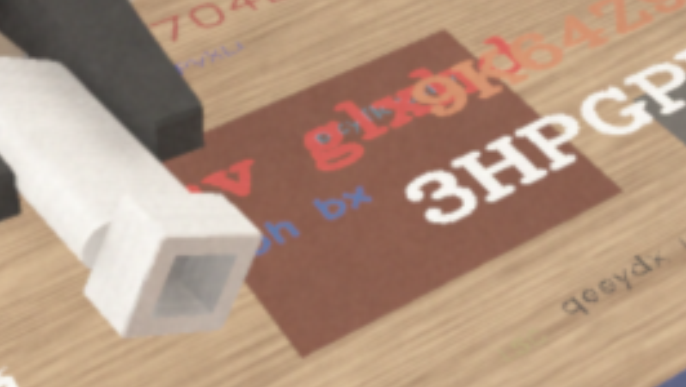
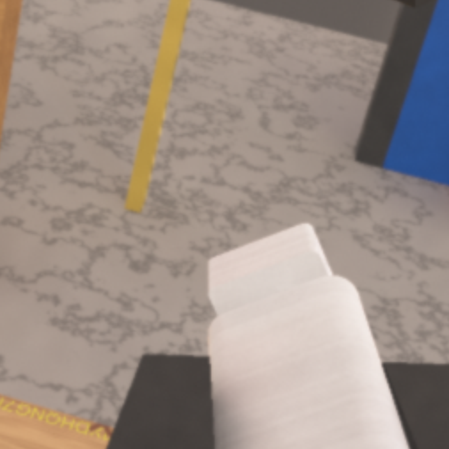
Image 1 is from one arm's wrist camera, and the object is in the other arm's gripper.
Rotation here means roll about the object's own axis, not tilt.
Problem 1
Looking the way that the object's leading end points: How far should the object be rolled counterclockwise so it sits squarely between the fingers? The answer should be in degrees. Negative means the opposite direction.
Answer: -25
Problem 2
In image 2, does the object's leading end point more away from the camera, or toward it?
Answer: Away
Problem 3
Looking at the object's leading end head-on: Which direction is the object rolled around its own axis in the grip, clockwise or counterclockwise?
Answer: Clockwise
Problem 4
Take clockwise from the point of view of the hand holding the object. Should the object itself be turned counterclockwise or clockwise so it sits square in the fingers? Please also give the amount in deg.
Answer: Clockwise, 25°
